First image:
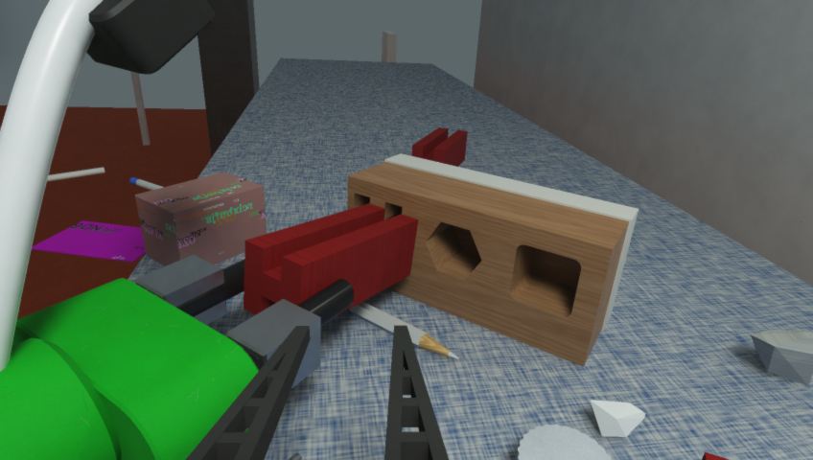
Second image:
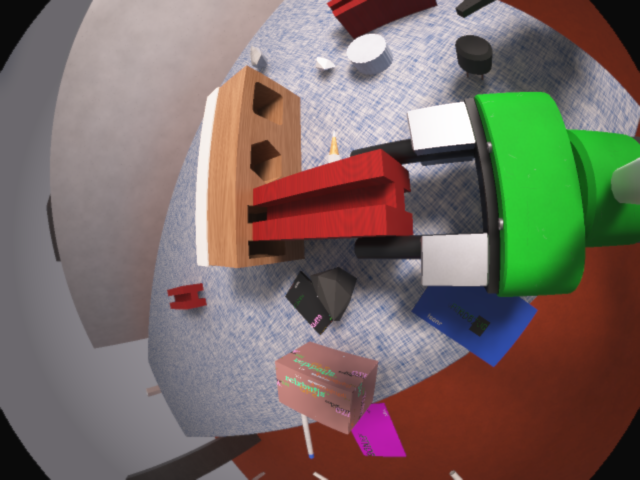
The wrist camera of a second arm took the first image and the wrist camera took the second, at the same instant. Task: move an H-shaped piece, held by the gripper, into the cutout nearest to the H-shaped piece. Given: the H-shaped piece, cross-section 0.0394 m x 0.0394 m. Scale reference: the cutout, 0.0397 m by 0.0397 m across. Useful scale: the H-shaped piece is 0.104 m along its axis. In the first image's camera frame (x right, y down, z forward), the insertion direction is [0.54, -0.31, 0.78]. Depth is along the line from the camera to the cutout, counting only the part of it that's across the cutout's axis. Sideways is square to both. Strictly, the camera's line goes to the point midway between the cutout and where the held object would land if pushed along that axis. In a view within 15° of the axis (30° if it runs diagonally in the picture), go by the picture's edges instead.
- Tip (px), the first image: [389, 238]
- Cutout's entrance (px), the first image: [376, 226]
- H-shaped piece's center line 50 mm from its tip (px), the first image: [341, 259]
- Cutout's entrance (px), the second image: [267, 231]
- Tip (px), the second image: [273, 215]
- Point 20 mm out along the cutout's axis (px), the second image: [285, 230]
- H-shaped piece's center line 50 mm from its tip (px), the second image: [320, 208]
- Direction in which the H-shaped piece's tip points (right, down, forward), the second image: [-0.75, 0.02, 0.66]
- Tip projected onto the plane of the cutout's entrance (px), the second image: [271, 216]
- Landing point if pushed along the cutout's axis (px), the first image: [391, 237]
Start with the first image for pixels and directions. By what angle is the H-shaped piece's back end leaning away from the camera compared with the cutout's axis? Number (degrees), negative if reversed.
-3.9
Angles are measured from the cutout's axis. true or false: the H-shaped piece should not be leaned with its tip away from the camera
true
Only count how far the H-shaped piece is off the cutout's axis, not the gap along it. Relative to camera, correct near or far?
Far
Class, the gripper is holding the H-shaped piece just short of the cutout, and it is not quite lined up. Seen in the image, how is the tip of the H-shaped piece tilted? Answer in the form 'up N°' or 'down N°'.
down 5.1°
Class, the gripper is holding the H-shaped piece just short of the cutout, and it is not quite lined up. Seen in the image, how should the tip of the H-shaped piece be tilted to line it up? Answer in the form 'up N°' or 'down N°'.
up 5.1°
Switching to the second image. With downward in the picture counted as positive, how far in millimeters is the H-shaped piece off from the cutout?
-12.1 mm
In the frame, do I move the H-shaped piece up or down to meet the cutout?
down
